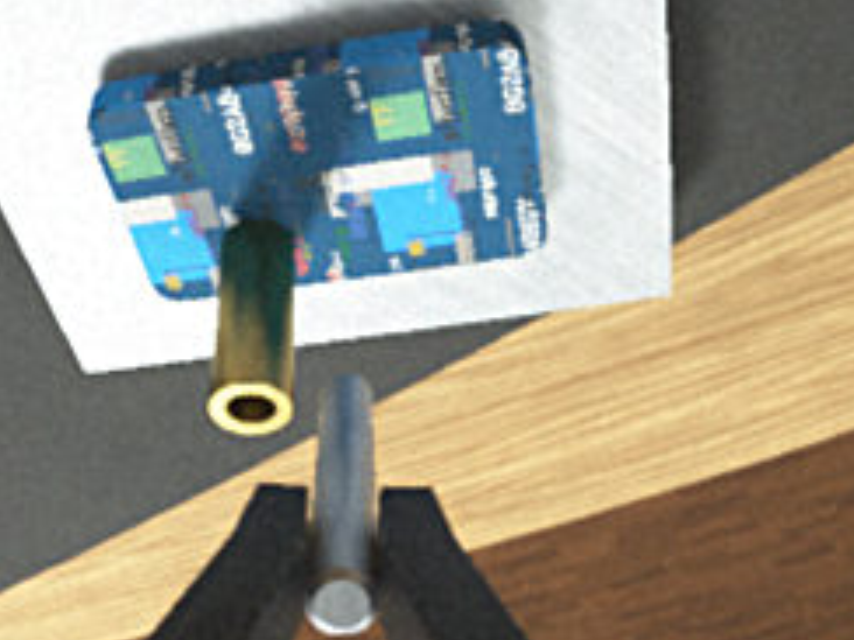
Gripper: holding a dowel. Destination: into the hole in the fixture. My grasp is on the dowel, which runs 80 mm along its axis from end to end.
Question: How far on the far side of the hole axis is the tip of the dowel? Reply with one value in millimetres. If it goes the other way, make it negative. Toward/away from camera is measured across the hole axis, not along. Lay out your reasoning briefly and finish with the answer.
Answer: Tip at (346, 396), hole at (251, 409)
Gap along the axis ≈ 12.5 mm
Pushed straight in, it lands at (345, 344)
Its miss has a component of 66.7 px nearer to the camera
Scale that way ≈ 3.26 px/mm
Offset = 66.7 / 3.26 = 20.5 mm
Answer: -20.5
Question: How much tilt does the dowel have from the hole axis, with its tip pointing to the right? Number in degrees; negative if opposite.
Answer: +2
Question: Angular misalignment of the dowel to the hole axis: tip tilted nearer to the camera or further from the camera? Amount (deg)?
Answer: Further, 33 degrees
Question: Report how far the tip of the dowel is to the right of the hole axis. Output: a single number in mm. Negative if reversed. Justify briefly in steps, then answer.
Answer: Tip at (346, 396), hole at (251, 409)
Gap along the axis ≈ 12.5 mm
Pushed straight in, it lands at (345, 344)
Its miss has a component of 93.6 px to the right
Scale that way ≈ 5.17 px/mm
Offset = 93.6 / 5.17 = 18.1 mm
Answer: +18.1
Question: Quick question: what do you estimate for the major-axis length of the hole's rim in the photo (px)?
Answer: 50 px
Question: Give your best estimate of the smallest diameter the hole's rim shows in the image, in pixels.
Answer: 30 px
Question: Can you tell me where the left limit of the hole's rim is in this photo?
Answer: (226, 408)
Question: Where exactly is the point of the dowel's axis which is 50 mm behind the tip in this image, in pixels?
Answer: (344, 507)
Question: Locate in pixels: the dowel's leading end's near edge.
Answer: (347, 378)
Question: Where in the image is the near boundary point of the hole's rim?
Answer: (250, 393)
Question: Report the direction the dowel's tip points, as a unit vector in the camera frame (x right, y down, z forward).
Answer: [0.10, -0.25, 0.96]
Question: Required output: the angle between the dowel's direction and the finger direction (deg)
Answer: 0 degrees
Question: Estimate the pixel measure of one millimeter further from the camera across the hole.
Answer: 3.1
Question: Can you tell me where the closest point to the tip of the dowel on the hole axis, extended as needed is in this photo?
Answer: (248, 460)
